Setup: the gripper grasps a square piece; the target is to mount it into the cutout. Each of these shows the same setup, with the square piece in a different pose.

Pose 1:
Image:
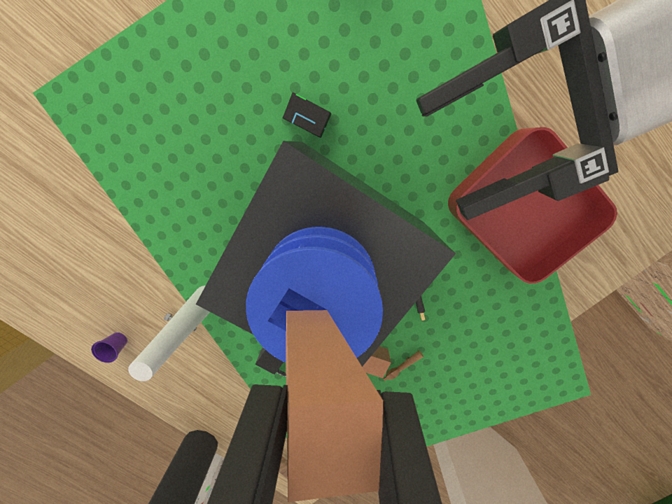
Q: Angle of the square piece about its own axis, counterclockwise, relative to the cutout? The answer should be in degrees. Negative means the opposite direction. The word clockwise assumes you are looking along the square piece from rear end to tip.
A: +30
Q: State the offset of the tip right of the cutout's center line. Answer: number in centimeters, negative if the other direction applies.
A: +0.84
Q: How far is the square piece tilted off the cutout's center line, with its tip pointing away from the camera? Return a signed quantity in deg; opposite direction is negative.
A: +20

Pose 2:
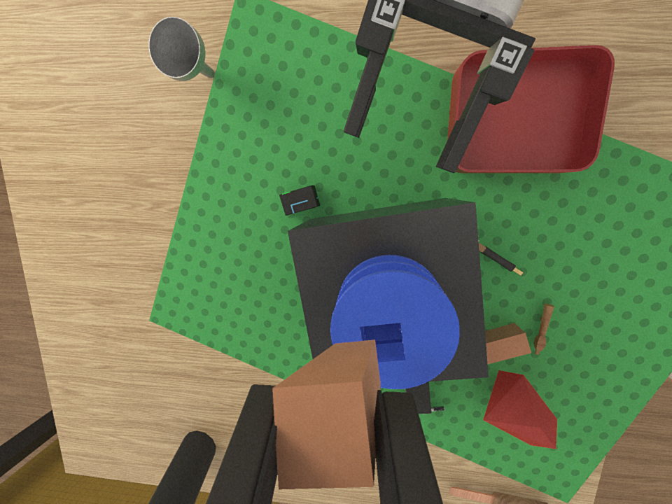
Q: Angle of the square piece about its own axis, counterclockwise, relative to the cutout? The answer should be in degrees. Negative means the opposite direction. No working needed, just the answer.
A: 0
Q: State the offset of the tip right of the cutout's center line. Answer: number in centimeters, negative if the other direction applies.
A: -1.74
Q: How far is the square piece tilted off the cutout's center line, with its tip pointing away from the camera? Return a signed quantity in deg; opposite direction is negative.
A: +22

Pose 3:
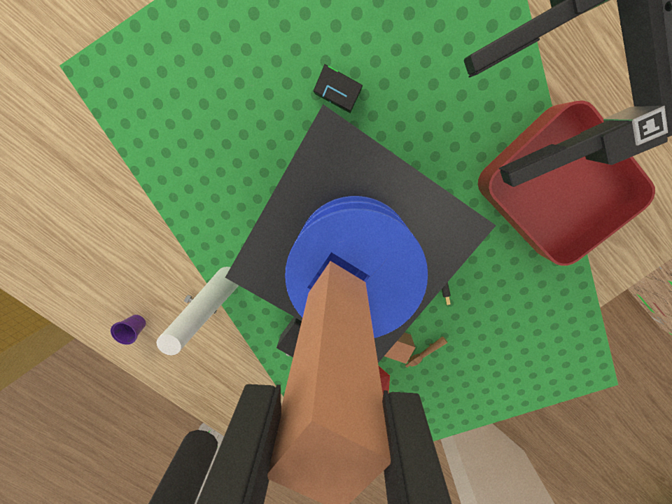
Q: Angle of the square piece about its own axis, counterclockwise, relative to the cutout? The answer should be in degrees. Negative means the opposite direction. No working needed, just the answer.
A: 0
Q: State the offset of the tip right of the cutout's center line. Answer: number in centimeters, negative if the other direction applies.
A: -0.07
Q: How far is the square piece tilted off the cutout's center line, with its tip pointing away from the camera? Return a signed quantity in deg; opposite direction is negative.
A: 0

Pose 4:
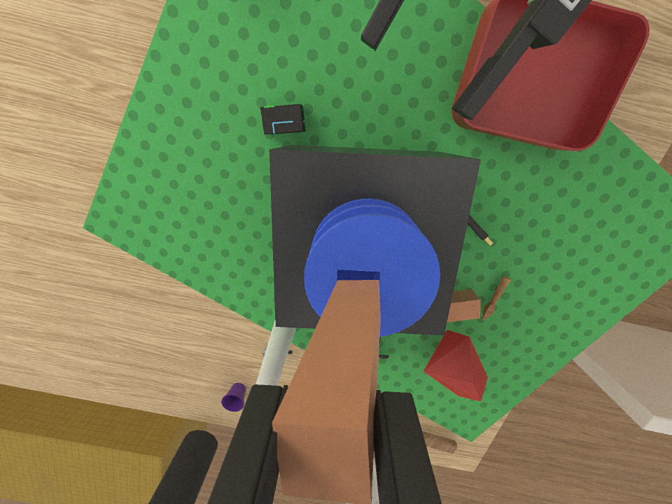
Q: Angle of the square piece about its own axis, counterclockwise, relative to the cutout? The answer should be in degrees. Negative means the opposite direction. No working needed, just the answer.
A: +7
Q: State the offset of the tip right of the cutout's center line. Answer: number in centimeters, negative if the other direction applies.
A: +0.03
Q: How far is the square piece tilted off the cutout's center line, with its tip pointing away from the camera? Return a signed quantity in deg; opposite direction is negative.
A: +7

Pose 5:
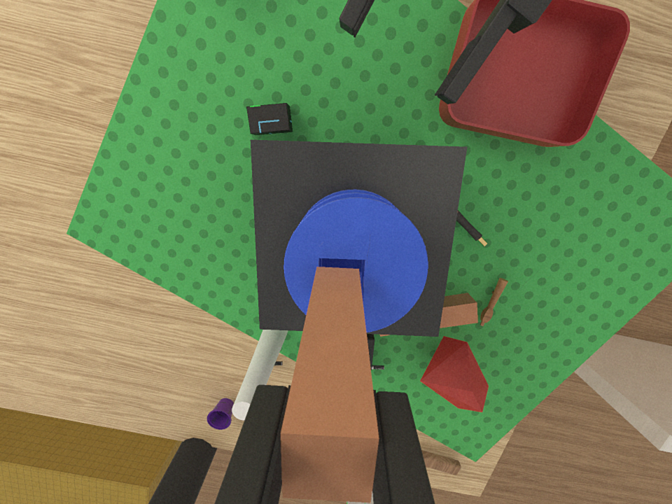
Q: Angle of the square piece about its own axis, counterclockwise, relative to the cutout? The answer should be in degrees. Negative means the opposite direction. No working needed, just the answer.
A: -1
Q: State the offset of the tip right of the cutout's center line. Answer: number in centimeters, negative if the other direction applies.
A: -0.27
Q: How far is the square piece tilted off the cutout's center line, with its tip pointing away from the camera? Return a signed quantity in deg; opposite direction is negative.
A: -3

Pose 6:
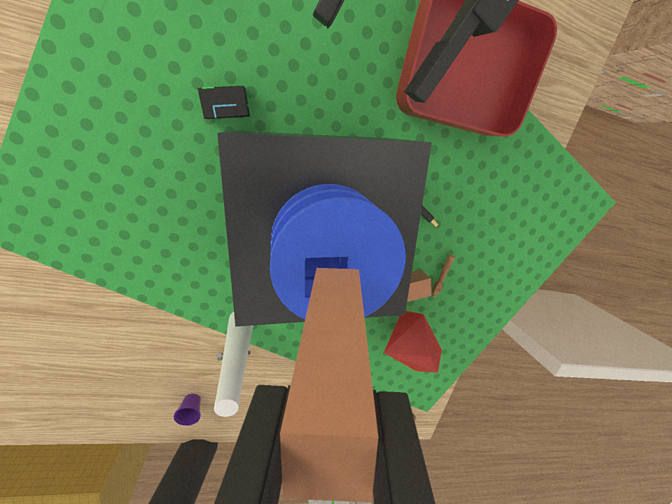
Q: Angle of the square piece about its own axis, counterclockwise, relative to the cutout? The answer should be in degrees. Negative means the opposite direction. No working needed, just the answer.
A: +1
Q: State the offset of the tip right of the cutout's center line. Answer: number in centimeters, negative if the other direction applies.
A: +0.41
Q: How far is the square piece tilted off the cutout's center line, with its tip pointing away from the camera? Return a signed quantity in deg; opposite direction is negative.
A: +6

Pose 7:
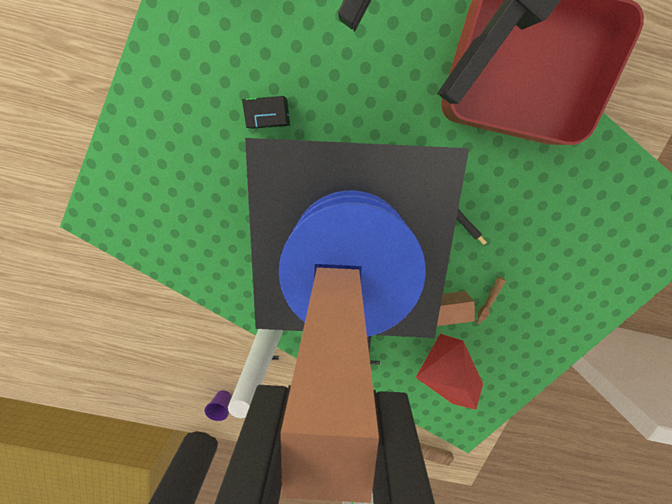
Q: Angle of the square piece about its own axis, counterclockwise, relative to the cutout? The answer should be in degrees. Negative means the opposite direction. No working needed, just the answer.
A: 0
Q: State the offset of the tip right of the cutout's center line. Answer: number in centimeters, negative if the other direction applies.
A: 0.00
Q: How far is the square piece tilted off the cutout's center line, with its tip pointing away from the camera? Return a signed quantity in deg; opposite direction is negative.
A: 0

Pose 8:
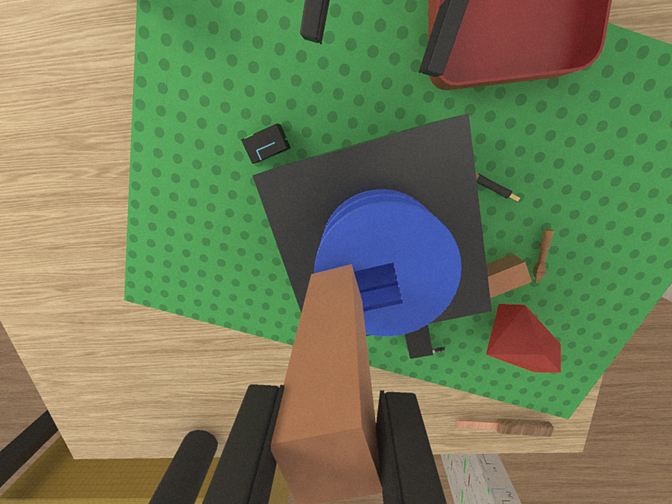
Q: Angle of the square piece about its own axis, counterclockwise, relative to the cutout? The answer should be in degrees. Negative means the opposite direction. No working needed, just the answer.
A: 0
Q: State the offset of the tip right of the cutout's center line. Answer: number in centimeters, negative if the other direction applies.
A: -2.51
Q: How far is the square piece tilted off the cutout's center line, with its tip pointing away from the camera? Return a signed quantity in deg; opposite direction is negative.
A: 0
